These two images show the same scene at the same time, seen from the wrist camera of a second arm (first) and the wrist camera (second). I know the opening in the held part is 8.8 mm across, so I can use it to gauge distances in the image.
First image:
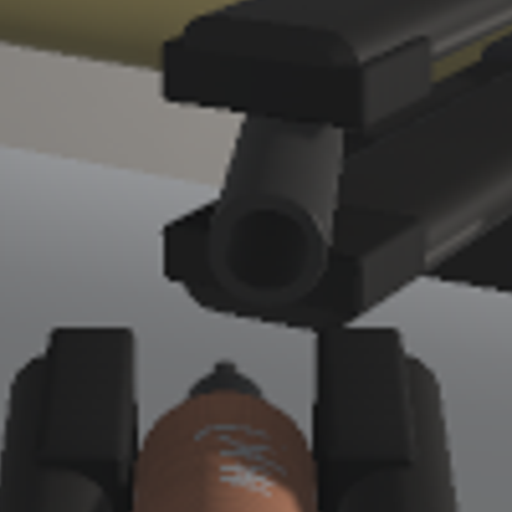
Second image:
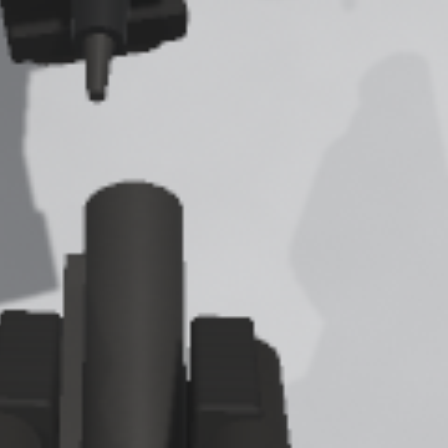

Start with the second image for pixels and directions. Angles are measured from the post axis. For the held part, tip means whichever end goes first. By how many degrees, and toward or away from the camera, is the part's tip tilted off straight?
5 degrees, away from the camera.

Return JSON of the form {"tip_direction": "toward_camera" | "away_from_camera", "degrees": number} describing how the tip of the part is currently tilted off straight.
{"tip_direction": "away_from_camera", "degrees": 5}

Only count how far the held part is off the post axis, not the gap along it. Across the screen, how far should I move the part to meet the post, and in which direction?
5 mm to the left

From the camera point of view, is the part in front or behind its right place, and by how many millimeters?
In front, 4 mm
